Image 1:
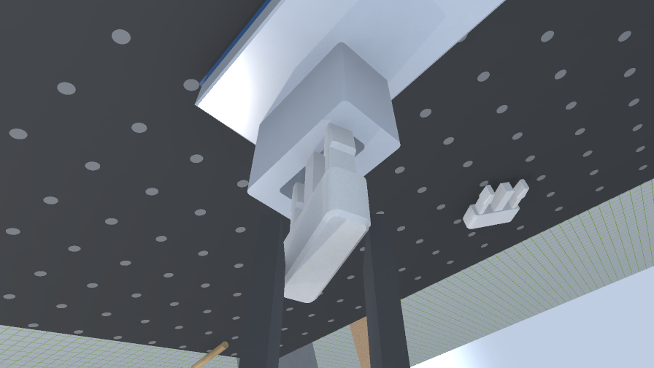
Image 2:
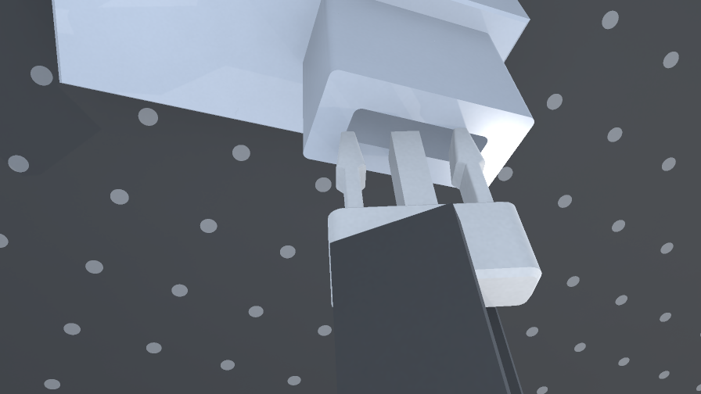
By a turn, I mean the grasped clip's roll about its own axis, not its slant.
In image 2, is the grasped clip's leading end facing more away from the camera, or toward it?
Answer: Away
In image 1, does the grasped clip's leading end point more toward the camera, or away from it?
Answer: Away
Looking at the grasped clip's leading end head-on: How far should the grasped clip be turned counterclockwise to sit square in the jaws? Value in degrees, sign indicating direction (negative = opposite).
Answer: -25
